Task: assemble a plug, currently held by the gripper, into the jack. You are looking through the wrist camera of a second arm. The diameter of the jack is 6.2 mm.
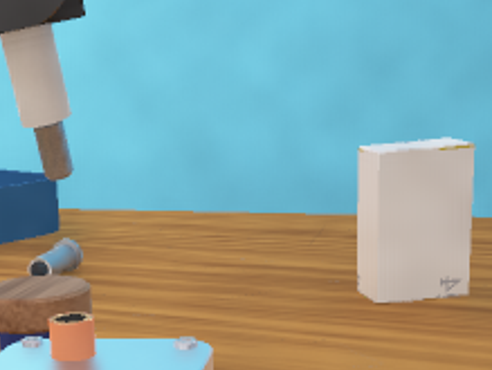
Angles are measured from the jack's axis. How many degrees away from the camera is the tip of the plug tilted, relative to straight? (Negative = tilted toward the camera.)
9.5°
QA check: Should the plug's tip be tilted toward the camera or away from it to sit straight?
The tip should be tilted 9.5° toward the camera.
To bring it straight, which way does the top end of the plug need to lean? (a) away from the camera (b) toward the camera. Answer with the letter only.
a
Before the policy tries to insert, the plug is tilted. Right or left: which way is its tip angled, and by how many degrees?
Right, 9.0 degrees
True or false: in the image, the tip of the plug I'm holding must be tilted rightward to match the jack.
False
